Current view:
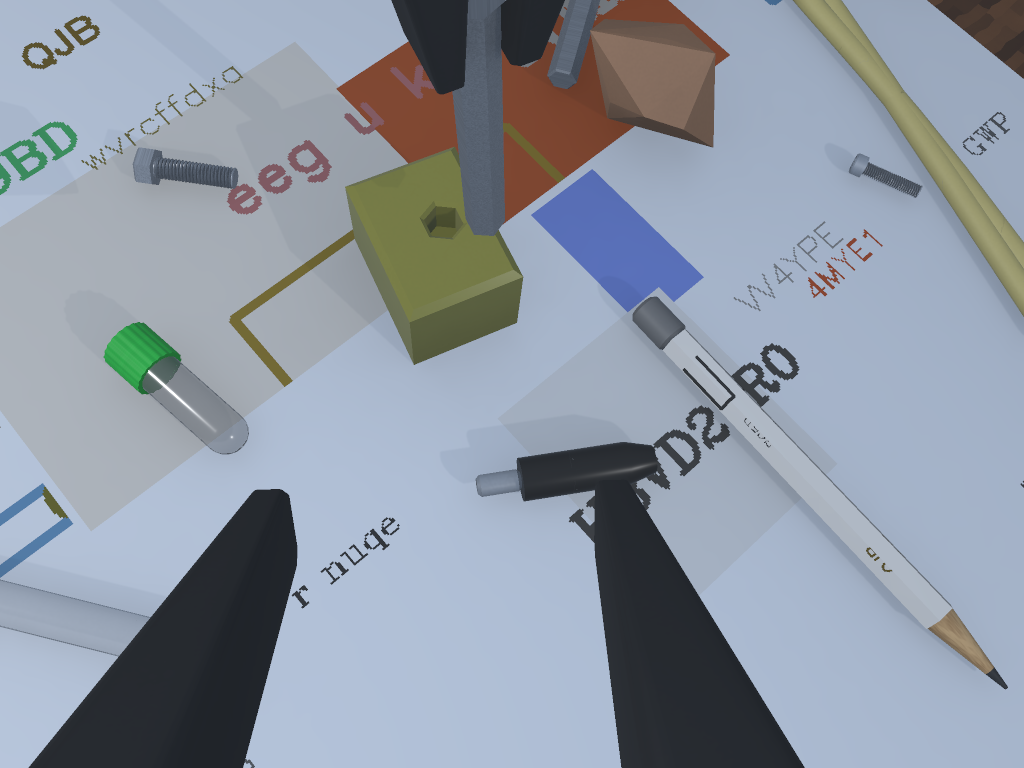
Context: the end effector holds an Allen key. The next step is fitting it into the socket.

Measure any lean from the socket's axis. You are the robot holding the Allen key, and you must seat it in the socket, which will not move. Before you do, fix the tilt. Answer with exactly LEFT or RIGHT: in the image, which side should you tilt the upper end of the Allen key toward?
RIGHT

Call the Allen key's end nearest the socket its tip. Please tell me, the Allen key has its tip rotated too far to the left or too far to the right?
Too far to the right.

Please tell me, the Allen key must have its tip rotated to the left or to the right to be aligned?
To the left.

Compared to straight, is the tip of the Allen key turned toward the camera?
No

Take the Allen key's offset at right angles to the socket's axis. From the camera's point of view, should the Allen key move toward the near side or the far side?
Toward the far side.

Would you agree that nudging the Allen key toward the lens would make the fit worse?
Yes

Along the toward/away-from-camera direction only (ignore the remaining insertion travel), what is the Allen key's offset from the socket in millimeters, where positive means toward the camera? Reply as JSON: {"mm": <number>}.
{"mm": 10}

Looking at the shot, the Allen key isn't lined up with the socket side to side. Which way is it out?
Right
